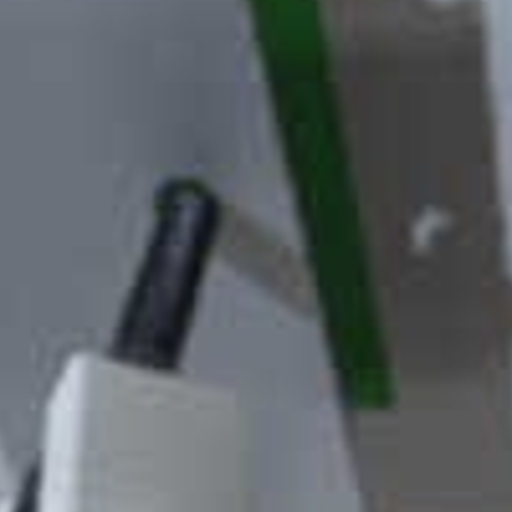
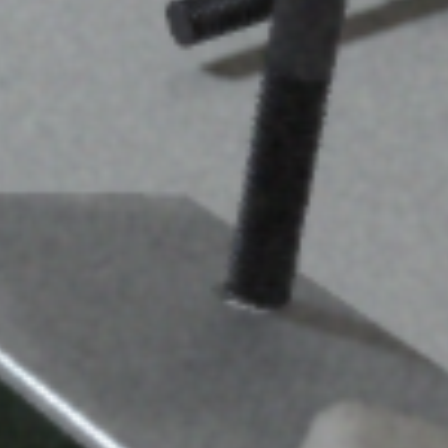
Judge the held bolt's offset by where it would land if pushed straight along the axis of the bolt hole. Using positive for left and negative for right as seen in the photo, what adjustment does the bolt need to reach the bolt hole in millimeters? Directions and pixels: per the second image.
+1.0 mm

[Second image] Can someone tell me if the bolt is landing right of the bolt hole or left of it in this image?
It's landing right of it.

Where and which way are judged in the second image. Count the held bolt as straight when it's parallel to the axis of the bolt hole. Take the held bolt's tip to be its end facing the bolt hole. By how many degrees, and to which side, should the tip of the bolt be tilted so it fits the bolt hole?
2.3° to the left

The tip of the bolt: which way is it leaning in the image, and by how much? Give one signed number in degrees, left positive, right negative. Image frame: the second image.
-2.3°

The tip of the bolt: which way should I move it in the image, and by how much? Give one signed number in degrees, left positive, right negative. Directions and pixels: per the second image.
2.3°

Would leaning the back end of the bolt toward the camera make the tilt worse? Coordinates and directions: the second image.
Yes

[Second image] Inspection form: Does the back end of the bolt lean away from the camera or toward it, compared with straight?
The back end leans 4.0° toward the camera.
